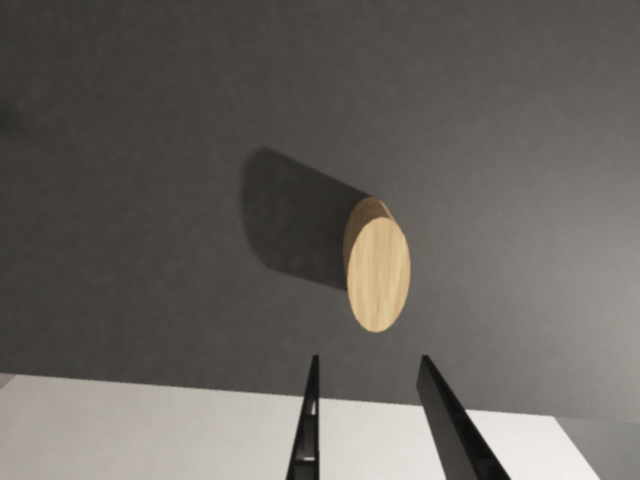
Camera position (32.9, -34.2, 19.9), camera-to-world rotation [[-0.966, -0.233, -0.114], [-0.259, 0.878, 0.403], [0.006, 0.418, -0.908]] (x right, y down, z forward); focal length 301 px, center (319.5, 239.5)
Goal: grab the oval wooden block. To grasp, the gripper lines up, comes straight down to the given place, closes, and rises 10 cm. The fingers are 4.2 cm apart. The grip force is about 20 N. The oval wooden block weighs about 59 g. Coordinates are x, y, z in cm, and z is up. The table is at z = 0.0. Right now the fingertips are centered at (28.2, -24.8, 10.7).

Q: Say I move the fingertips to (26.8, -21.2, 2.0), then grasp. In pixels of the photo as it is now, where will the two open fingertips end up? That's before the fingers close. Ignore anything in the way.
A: (324, 312) and (381, 313)

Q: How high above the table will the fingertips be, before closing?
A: 2.0 cm

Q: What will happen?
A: A finger hits the oval wooden block on the way in.

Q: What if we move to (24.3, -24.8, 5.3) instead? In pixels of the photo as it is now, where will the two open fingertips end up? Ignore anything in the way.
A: (381, 309) and (451, 310)

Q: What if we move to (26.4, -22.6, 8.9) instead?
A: (342, 379) and (424, 379)

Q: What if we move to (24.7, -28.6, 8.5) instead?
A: (416, 286) and (510, 287)

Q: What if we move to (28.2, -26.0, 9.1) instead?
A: (325, 323) and (418, 324)
